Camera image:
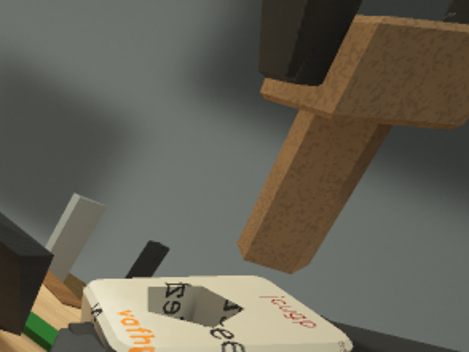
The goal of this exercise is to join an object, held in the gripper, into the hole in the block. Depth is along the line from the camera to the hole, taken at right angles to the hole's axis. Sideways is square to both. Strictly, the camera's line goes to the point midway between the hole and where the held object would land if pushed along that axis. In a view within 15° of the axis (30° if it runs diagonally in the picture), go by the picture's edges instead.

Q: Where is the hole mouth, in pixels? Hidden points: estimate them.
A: [189, 303]
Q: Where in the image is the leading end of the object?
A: [270, 257]
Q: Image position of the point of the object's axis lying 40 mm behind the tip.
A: [371, 68]
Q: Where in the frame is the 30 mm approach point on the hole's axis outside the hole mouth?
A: [229, 145]
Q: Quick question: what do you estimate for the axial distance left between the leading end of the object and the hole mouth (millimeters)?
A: 1.3 mm
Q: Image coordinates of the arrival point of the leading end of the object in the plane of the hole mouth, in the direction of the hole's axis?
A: [268, 261]
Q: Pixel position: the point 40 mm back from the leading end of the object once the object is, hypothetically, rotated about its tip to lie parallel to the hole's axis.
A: [334, 66]
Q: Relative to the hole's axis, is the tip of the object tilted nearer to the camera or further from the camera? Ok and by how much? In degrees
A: Further, 2 degrees
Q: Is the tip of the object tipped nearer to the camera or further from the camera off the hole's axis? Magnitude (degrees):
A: Further, 2 degrees
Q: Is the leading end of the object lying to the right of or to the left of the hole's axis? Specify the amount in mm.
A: Right, 12.9 mm
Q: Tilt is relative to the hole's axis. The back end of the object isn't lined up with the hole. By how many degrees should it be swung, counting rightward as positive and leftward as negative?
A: -8°
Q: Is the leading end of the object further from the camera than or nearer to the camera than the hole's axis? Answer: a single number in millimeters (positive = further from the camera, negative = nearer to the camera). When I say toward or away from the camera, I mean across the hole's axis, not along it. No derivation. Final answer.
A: 33.3
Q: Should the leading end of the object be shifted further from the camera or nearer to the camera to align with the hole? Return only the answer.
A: Nearer
